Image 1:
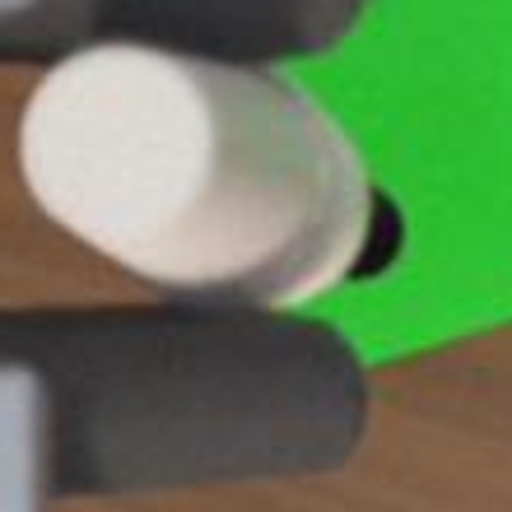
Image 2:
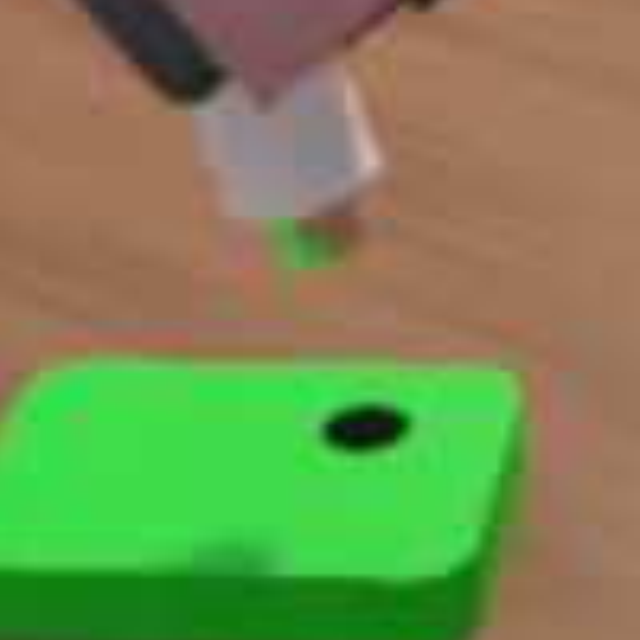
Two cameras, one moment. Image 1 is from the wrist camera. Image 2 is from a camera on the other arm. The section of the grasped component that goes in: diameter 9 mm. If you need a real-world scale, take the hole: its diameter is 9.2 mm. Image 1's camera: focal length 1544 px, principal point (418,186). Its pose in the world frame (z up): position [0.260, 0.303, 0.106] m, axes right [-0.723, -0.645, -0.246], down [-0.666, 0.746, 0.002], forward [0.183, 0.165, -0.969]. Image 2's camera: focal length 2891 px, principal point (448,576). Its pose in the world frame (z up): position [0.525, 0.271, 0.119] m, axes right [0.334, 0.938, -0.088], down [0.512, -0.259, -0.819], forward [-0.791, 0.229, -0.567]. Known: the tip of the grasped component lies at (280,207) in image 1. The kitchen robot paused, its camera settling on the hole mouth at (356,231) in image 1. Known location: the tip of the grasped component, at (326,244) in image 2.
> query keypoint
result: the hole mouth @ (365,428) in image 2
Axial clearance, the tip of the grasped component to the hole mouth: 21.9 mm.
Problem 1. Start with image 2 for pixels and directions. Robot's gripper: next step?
Swing the grasped component's rear end 12° to the right and 4° toward the viewer, pivoting on its tip. Shift the grasped component 1.6 mm to the right and 2.0 mm away from the viewer. Then slide it straight in.
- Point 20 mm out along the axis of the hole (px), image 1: (285,238)
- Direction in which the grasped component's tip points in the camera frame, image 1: [0.03, 0.06, 1.00]
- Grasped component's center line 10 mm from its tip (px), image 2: (291,150)
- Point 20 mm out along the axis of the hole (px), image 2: (343,250)
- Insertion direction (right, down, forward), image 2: [0.09, 0.82, 0.57]
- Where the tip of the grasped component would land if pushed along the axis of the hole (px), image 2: (351,440)
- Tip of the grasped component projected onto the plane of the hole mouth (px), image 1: (359,204)

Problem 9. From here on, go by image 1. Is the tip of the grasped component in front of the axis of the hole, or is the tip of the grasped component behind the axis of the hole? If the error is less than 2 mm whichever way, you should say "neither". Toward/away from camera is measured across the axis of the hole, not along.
neither

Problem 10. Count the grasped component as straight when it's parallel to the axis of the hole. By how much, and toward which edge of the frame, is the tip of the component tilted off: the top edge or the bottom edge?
3° toward the bottom edge
